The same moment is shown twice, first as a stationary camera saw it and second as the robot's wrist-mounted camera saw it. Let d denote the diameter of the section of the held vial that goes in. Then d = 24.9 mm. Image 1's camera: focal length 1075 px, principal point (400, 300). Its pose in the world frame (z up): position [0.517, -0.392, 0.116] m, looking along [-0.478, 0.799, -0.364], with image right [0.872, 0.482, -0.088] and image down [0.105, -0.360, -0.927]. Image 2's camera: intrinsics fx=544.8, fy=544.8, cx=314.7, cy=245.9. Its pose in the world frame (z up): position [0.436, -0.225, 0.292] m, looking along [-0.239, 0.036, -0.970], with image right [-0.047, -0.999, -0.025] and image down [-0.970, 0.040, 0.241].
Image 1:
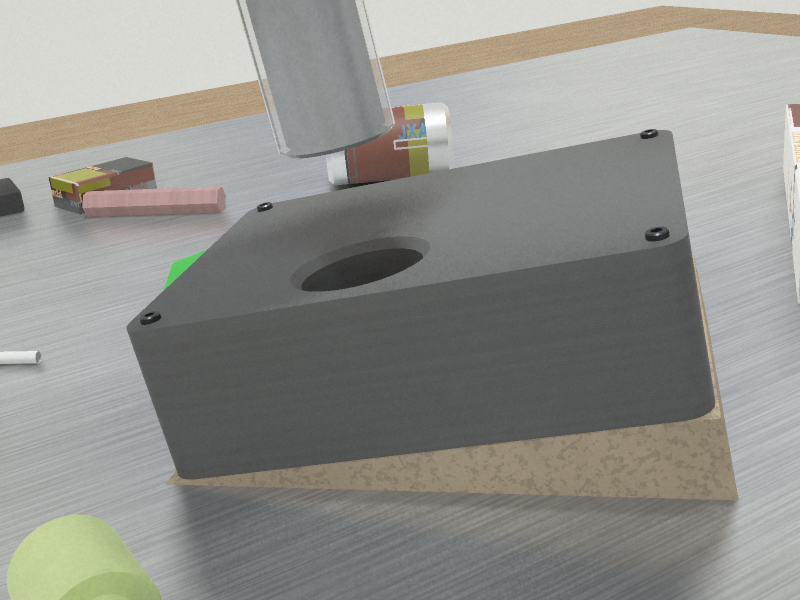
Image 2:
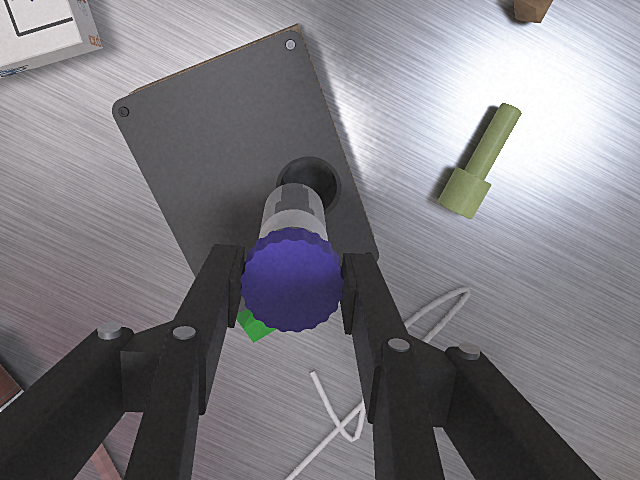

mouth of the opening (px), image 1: (359, 262)
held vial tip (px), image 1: (337, 141)
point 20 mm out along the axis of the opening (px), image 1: (335, 171)
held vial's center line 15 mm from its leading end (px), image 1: (319, 70)
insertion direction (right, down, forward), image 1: [0.24, 0.91, 0.33]
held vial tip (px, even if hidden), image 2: (293, 211)
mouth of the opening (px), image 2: (308, 188)
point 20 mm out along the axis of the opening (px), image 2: (309, 201)
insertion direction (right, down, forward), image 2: [-0.03, -0.38, 0.93]
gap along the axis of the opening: 25 mm
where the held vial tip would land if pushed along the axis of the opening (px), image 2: (294, 194)
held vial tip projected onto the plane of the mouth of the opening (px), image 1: (367, 251)
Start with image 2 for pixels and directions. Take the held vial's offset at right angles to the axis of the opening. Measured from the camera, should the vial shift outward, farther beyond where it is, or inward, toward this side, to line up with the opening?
Inward
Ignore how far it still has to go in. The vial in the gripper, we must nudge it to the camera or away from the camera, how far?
To the camera, 2 mm.
